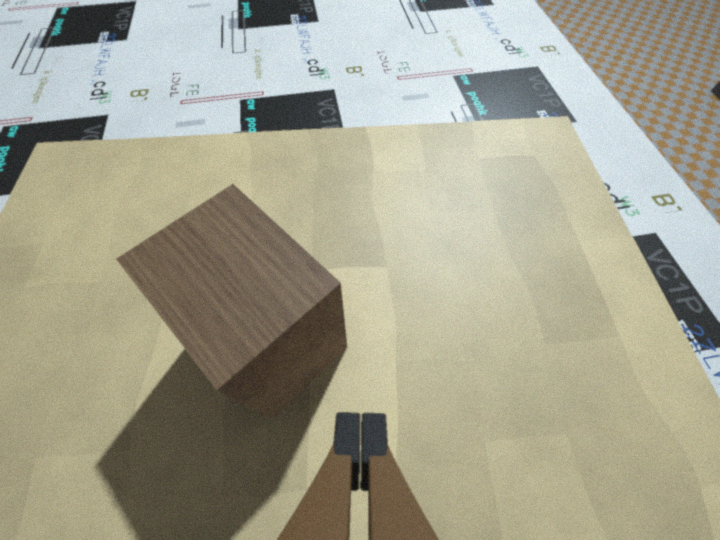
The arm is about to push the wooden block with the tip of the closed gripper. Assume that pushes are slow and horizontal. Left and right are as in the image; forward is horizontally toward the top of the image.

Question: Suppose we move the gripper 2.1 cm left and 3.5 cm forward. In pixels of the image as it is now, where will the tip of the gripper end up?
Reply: (307, 329)

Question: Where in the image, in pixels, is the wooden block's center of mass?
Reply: (254, 311)

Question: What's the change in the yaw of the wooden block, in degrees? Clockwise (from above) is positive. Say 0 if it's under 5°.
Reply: -8
